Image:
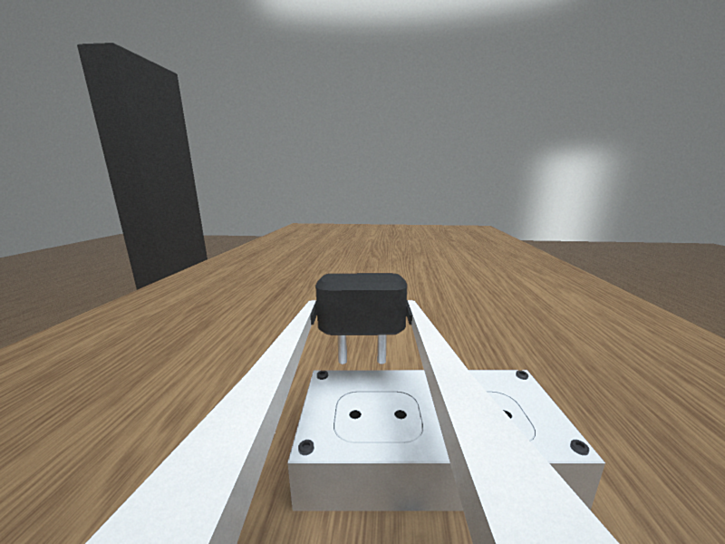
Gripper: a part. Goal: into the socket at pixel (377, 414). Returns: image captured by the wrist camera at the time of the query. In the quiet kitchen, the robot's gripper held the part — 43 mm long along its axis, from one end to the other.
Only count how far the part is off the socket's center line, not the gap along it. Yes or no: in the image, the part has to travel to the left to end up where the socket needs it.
No
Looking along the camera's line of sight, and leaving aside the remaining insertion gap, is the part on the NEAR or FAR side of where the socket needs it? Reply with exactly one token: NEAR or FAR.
FAR
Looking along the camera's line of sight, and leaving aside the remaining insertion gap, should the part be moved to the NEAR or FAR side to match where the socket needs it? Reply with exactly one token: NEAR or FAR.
NEAR
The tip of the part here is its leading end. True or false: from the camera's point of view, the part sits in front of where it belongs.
False
